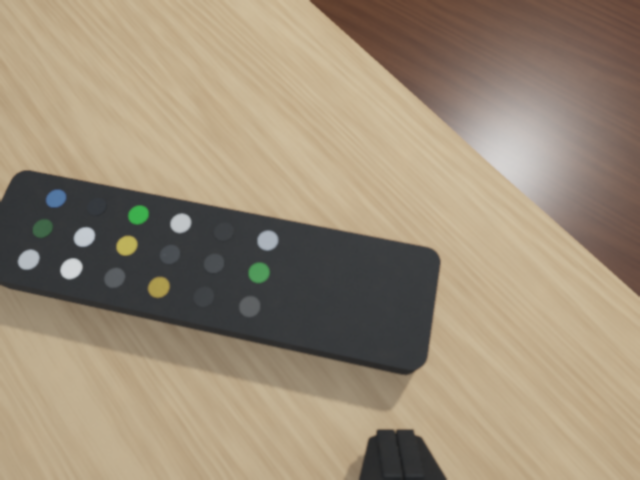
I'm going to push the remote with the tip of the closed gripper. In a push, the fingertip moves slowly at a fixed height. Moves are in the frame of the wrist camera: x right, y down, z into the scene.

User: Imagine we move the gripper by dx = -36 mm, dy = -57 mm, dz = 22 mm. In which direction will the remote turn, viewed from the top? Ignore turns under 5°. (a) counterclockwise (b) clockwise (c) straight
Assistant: a

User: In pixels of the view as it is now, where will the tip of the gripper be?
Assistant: (284, 259)

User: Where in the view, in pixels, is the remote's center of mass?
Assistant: (209, 268)
